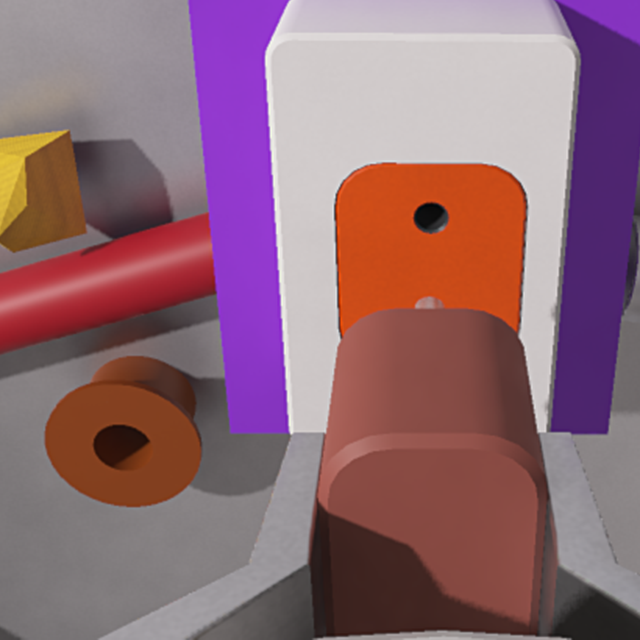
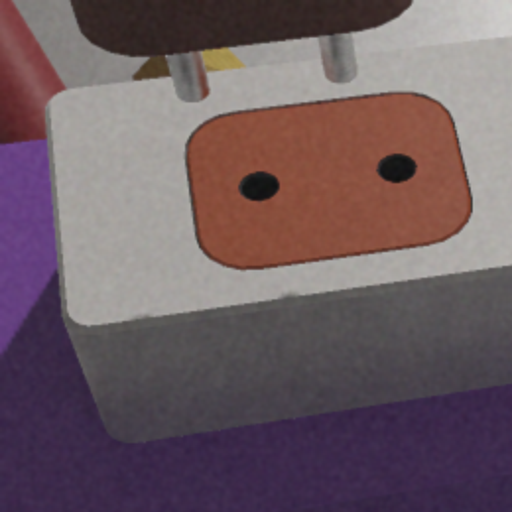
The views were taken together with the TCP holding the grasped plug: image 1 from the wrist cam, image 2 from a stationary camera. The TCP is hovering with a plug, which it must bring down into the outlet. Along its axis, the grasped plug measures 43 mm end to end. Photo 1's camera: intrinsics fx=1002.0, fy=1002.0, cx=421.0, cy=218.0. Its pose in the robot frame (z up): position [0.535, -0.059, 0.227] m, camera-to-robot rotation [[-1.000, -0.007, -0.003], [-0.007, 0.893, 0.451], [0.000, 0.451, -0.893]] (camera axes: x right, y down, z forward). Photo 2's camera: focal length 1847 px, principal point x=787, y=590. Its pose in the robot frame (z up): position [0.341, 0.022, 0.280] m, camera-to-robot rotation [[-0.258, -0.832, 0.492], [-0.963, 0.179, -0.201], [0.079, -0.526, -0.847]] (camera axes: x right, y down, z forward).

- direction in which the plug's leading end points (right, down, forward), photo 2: [-0.08, 0.53, 0.85]
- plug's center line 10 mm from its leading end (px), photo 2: x=255, y=24
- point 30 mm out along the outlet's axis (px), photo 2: x=297, y=7
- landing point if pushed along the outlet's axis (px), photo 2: x=288, y=181
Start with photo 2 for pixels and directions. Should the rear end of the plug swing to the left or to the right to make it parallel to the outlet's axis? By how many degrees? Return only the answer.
0°
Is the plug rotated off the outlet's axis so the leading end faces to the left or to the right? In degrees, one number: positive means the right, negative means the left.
0
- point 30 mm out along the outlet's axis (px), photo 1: x=432, y=381
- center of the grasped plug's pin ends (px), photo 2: x=268, y=84
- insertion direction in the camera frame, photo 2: [-0.08, 0.53, 0.85]
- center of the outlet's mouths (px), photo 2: x=328, y=177
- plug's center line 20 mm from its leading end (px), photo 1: x=430, y=452
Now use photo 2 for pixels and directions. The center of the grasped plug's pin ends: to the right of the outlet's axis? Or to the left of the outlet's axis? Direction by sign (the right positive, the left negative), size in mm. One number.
-5.5
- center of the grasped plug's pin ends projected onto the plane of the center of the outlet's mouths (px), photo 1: x=428, y=299
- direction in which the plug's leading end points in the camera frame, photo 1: [0.00, -0.45, 0.89]
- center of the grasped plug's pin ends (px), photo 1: x=429, y=362
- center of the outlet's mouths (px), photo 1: x=430, y=270
